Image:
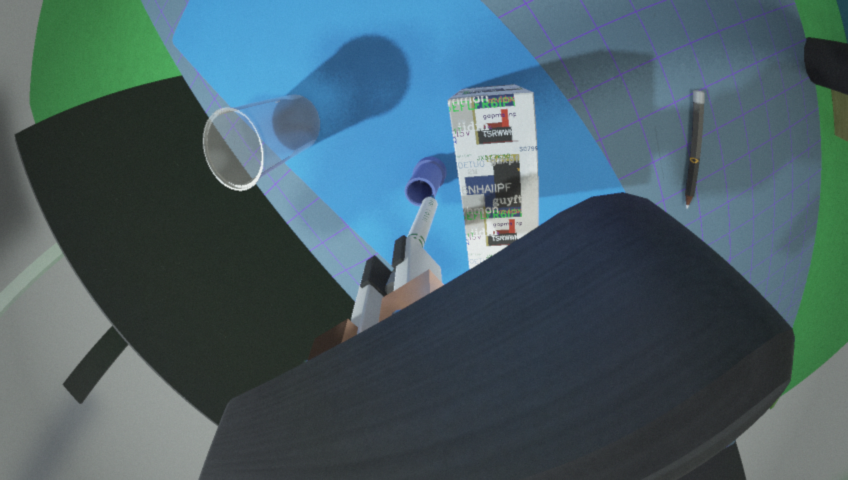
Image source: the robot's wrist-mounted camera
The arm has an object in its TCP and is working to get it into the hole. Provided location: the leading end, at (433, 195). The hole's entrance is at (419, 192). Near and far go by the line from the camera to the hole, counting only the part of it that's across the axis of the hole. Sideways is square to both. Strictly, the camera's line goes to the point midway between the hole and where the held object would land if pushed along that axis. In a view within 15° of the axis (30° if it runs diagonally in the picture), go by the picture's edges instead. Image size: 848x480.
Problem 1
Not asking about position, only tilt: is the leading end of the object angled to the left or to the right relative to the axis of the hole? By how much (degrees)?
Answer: 0 deg
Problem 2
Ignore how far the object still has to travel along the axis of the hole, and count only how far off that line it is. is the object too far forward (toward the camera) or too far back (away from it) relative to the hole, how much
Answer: too far forward, 4.1 mm
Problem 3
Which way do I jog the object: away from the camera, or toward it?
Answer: away
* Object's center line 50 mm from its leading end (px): (417, 235)
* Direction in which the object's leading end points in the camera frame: [0.18, -0.51, 0.84]
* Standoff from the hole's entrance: 4.1 mm
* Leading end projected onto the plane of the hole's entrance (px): (434, 192)
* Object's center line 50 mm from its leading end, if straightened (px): (417, 235)
